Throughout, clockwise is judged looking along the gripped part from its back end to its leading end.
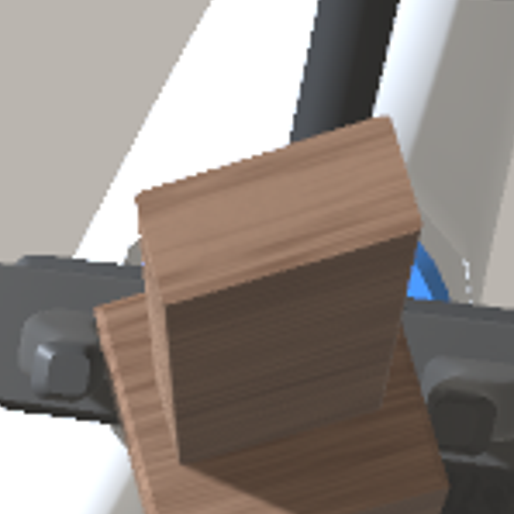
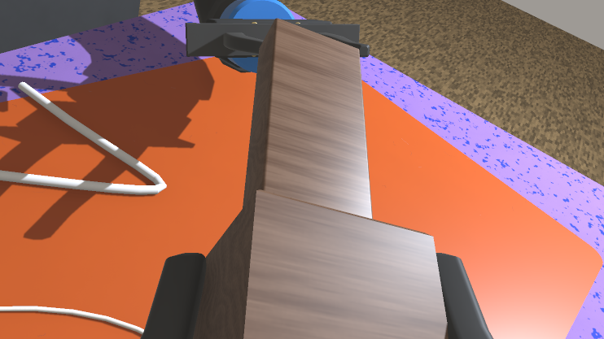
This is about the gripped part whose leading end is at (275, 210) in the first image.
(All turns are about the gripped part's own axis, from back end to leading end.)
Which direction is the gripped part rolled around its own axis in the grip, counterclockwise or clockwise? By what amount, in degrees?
25 degrees clockwise
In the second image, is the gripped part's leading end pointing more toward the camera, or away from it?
away
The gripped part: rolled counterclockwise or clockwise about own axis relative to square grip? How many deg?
25 degrees clockwise
